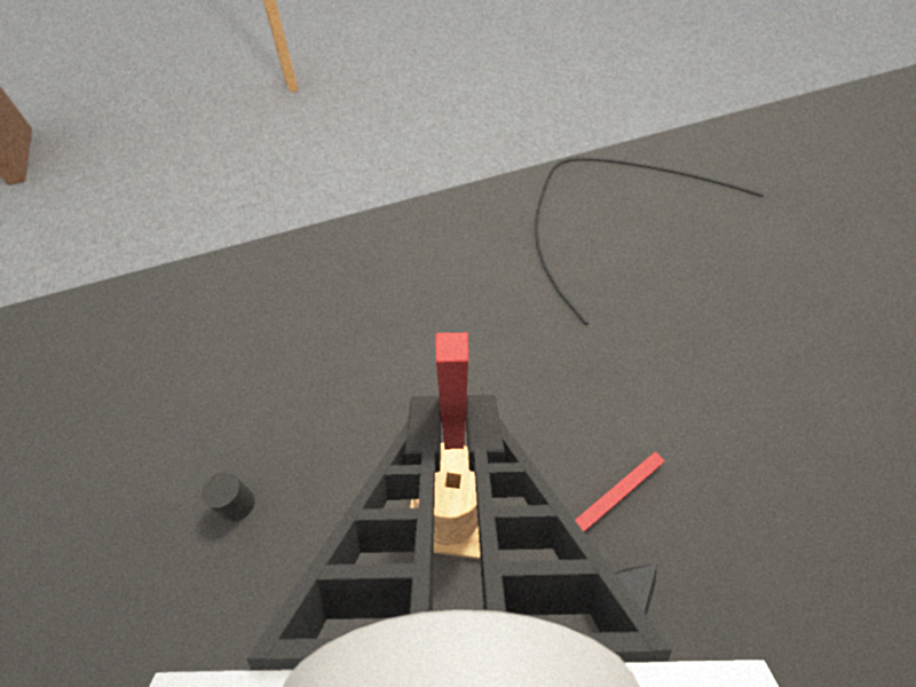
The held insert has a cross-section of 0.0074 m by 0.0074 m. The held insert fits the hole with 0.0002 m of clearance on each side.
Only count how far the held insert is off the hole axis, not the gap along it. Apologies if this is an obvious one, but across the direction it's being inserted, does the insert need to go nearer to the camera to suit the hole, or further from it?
further
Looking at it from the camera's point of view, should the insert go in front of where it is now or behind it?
behind
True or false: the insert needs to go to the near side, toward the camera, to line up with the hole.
False
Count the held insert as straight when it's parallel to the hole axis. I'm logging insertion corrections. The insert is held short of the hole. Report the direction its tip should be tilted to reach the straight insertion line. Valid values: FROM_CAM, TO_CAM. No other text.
TO_CAM
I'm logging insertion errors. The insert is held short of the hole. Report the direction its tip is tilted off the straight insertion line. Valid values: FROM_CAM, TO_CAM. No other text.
FROM_CAM
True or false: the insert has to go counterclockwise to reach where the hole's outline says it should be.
False.
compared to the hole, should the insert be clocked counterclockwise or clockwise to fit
clockwise
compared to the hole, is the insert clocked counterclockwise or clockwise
counterclockwise
